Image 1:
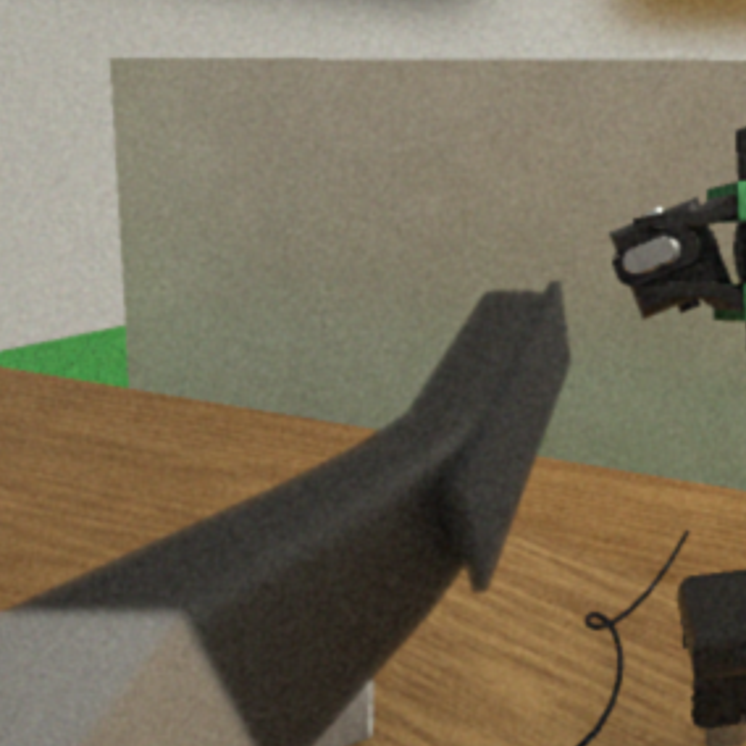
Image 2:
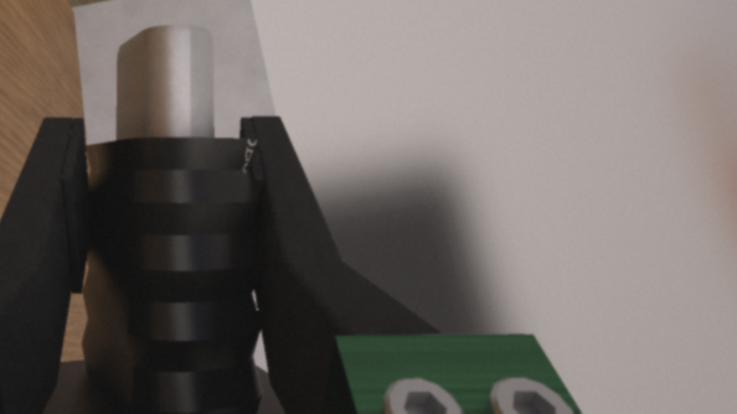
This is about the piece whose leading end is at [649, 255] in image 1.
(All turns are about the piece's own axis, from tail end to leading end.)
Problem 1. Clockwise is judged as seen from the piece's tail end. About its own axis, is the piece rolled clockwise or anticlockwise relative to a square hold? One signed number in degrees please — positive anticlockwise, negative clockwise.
-19
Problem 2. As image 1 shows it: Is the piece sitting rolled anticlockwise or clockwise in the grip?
anticlockwise
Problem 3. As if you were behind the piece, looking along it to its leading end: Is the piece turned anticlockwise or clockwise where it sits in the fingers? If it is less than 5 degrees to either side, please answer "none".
clockwise
